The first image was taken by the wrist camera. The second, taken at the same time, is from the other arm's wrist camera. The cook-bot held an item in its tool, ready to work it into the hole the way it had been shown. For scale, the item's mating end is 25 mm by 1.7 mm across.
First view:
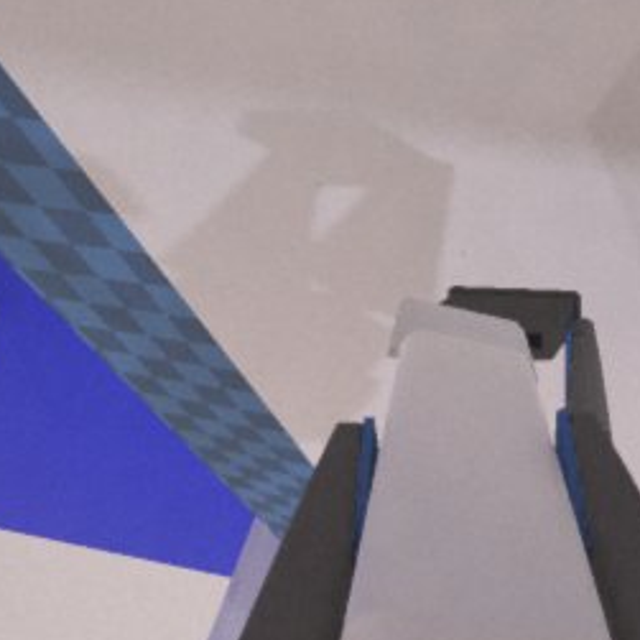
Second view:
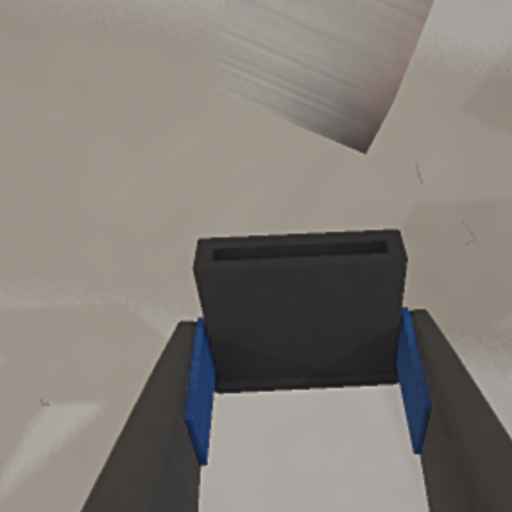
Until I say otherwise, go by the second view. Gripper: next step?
Tilt the item's rear end 19.3° to the left, pivoting on its tip. Roll it 15.1° anticlockwise, as seen from its rear end. Move the item 9.9 mm nearer to the camera. Then slide it straight in.
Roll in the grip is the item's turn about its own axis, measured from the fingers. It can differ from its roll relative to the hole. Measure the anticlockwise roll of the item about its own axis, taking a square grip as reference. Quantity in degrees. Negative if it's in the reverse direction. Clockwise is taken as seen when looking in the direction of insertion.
-15.1
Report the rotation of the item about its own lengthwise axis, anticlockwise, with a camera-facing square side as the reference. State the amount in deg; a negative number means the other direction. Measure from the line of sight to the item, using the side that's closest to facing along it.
-7.7
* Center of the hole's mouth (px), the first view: [484, 338]
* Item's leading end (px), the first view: [461, 311]
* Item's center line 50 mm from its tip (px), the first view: [464, 394]
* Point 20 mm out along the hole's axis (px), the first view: [455, 364]
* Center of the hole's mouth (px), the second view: [299, 249]
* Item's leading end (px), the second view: [293, 122]
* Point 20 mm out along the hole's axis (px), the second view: [292, 113]
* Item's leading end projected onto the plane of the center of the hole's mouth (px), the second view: [297, 215]
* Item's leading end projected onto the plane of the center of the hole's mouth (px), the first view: [482, 295]
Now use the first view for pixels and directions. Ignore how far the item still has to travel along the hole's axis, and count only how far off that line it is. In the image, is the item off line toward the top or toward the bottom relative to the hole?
Toward the top
